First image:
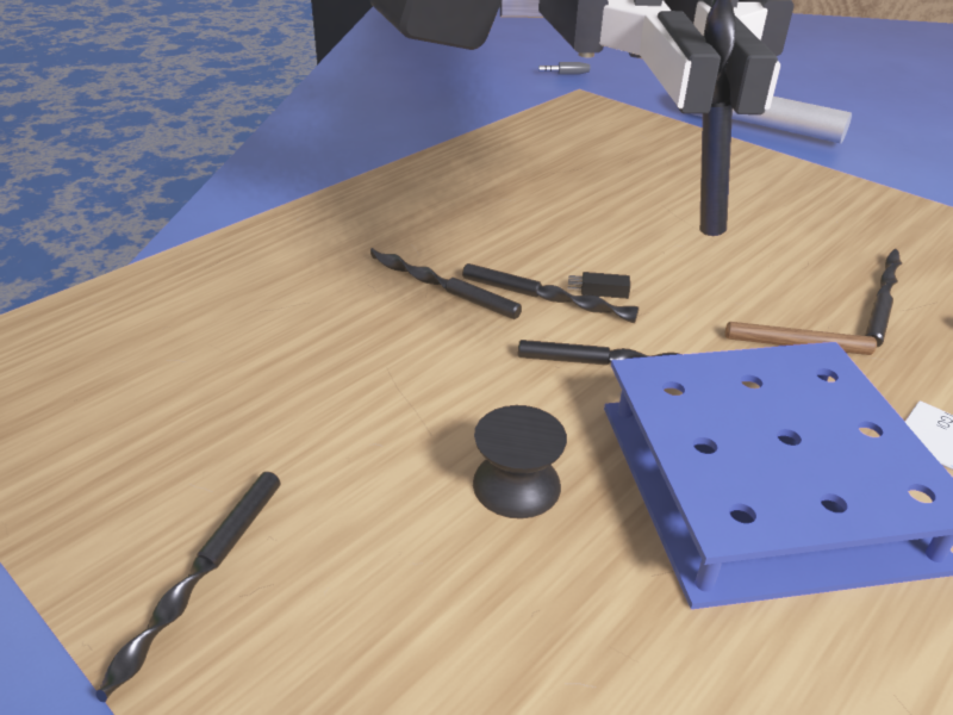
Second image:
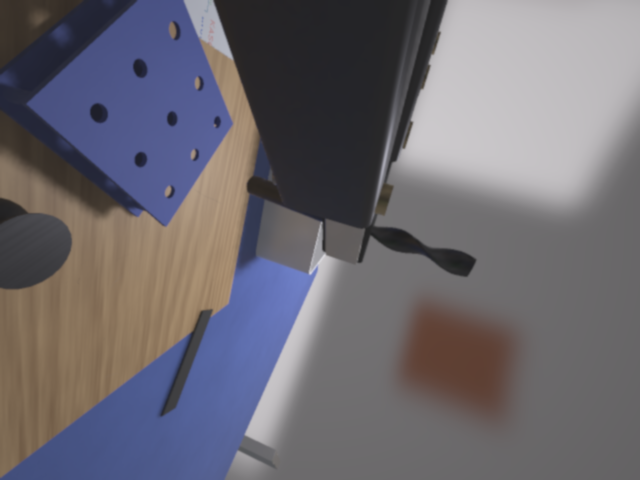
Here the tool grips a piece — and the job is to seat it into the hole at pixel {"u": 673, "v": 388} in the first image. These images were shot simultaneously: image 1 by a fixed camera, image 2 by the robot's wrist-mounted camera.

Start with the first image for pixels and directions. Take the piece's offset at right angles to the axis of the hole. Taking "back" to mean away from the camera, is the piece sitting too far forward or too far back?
too far forward

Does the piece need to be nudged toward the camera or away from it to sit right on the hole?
Away from it

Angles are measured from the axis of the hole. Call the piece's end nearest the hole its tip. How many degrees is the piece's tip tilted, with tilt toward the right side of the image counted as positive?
9.6°

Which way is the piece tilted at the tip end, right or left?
Right

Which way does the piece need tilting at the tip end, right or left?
Left
